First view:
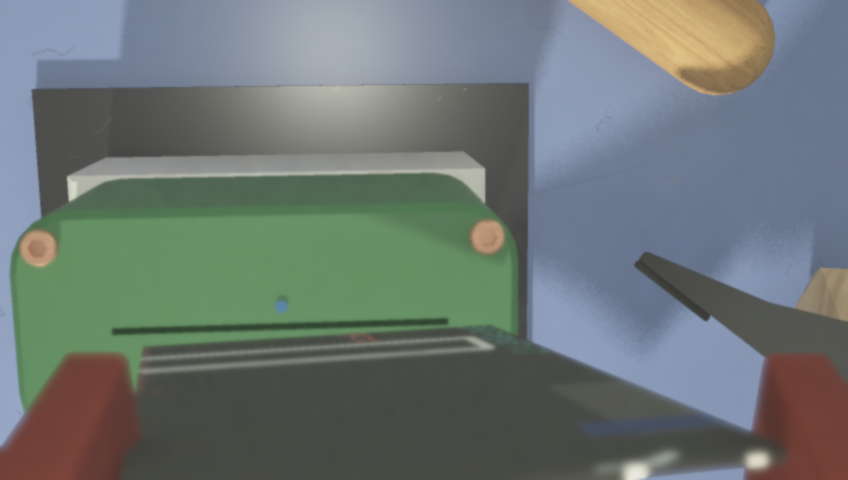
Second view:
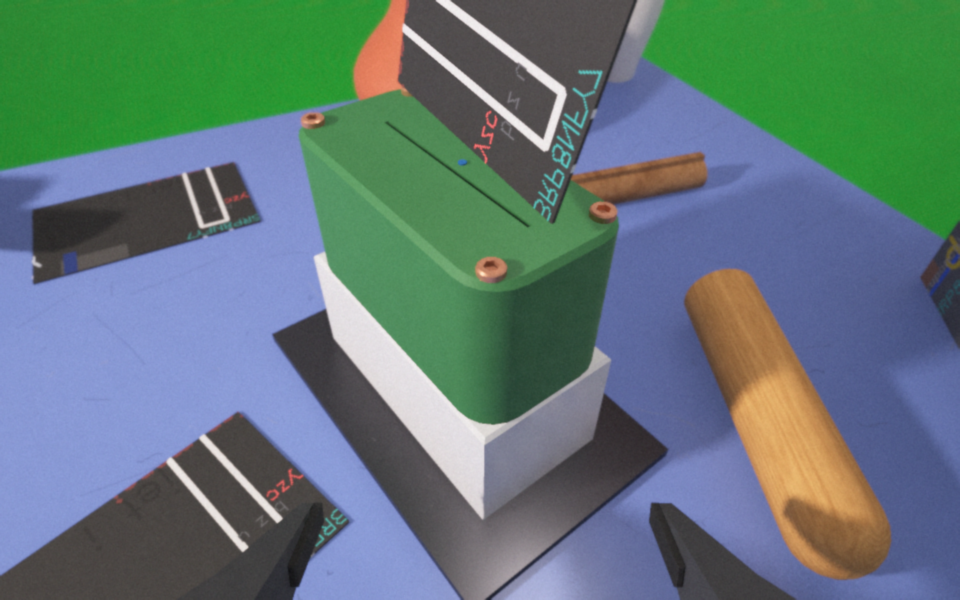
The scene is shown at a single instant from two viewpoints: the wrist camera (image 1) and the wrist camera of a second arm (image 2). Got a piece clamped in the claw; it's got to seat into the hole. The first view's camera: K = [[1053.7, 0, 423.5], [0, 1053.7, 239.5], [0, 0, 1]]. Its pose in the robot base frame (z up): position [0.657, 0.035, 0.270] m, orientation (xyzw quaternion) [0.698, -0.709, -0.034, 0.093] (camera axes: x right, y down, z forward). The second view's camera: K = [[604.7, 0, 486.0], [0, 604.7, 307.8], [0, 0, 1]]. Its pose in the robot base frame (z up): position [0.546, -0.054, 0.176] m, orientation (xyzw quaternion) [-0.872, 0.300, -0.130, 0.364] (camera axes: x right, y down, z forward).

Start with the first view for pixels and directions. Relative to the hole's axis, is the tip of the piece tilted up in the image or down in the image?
down
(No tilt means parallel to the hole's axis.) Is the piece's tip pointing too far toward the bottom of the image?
Yes
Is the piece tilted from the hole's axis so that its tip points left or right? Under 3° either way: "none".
left
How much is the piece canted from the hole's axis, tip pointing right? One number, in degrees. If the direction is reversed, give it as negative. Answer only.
-8.7
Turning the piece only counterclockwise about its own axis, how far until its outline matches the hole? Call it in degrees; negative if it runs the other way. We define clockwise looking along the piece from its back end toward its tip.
0.0
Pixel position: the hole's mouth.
(282, 326)
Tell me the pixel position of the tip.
(323, 337)
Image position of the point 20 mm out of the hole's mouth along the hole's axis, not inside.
(275, 362)
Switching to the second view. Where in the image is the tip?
(468, 146)
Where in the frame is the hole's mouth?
(450, 168)
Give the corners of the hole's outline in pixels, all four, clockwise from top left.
(386, 124), (390, 122), (528, 222), (524, 224)
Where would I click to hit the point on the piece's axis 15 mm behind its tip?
(483, 78)
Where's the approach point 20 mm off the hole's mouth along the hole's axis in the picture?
(446, 80)
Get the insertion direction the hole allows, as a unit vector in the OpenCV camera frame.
[-0.01, 0.71, 0.70]
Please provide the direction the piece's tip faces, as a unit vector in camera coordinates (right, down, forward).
[-0.21, 0.67, 0.71]
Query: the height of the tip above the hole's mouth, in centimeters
0.84
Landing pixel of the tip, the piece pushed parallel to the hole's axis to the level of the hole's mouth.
(468, 181)
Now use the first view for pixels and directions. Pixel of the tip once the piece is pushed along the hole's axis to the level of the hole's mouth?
(323, 324)
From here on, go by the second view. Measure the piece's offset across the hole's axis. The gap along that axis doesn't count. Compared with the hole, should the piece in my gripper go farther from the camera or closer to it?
It should go farther from the camera.
